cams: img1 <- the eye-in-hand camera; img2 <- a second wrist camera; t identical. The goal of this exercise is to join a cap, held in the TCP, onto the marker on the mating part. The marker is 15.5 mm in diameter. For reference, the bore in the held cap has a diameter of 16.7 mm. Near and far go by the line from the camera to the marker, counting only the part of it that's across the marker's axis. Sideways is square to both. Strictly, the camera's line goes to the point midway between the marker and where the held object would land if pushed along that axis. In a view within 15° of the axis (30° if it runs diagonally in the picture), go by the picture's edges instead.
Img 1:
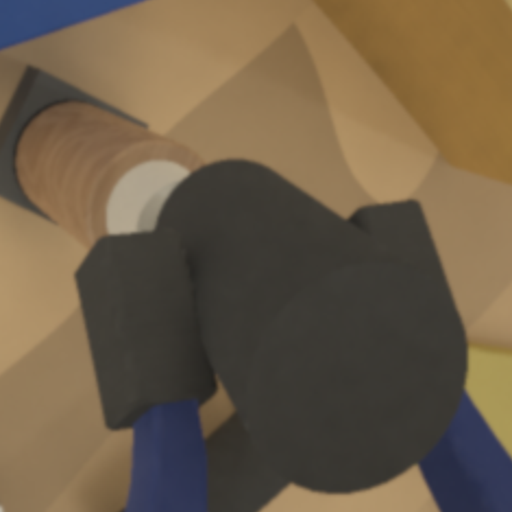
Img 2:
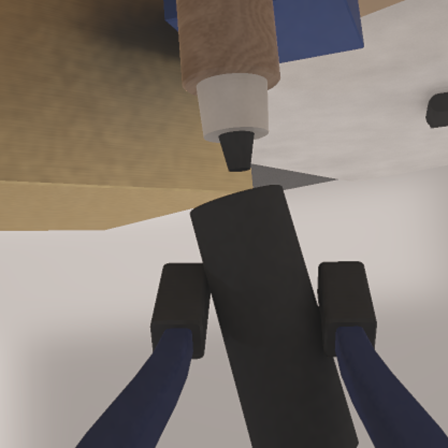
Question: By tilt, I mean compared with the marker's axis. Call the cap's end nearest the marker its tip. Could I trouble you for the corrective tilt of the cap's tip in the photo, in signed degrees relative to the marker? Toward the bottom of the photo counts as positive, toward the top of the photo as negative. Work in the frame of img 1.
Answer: +5°
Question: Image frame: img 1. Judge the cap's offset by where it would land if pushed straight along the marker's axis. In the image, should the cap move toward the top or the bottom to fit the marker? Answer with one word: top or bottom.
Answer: bottom
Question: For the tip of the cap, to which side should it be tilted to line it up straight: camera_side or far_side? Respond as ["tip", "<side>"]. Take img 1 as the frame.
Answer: ["tip", "camera_side"]
